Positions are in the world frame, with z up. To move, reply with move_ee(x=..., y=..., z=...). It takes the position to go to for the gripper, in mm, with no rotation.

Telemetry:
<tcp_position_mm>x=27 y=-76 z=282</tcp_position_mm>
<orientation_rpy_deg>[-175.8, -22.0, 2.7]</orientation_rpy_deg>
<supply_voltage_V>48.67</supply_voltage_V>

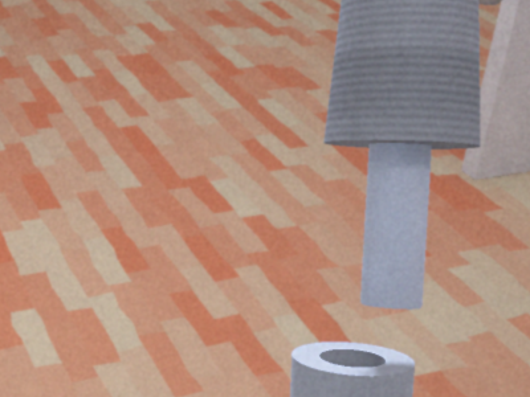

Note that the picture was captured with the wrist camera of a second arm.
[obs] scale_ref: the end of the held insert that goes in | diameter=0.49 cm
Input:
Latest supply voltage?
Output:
48.67 V
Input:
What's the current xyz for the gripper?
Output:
x=27 y=-76 z=282
